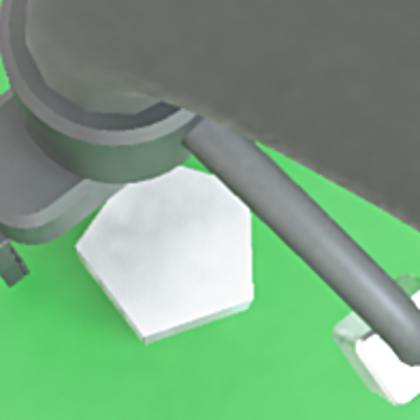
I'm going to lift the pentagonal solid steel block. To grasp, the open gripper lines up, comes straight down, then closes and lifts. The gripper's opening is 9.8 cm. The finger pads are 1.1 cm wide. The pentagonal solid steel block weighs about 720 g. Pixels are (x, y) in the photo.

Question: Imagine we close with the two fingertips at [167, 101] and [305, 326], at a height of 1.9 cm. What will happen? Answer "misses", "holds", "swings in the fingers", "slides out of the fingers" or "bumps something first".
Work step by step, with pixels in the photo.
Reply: Way in: clear.
The fingers overlap it by 1.4 cm from their tips.
They meet a corner or a slope.
That's too steep for friction to hold.
Answer: slides out of the fingers
